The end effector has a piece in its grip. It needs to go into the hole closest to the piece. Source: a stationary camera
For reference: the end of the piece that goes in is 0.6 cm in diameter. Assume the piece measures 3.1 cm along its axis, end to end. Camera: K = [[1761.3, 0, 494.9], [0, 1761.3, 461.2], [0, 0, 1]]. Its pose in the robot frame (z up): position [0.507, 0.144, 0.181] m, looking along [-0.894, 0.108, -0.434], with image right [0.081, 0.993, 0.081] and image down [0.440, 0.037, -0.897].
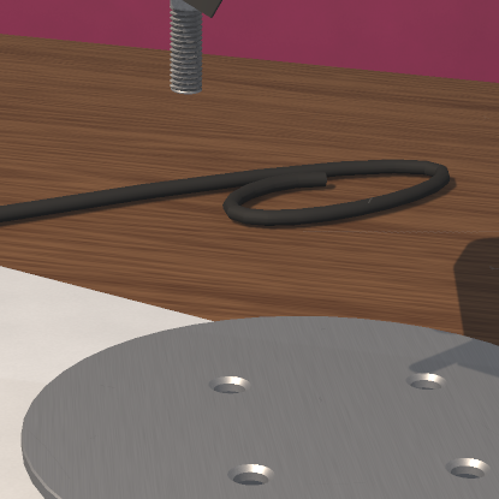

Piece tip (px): [186, 89]
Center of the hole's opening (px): [251, 474]
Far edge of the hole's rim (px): [250, 466]
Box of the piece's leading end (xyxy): [170, 85, 202, 94]
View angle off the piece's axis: 73 degrees
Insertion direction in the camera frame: [-0.08, 0.90, 0.43]
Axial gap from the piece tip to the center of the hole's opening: 78 mm
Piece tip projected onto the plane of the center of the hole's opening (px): [184, 468]
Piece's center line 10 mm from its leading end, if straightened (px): [186, 35]
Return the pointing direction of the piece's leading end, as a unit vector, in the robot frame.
[-0.04, 0.00, -1.00]
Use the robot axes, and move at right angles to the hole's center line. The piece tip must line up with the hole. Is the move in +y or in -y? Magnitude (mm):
+y, 14 mm
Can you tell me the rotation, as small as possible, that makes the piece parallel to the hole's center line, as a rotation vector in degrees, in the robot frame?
[0, -2, 0]
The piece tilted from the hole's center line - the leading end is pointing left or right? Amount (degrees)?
0 degrees
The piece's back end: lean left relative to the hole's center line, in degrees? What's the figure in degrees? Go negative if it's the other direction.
0
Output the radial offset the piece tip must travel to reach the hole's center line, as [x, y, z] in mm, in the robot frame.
[1.6, 13.6, 0.0]
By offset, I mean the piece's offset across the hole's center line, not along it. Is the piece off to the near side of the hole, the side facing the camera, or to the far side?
far
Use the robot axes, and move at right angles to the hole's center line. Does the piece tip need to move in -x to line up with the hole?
No
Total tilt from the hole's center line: 2 degrees
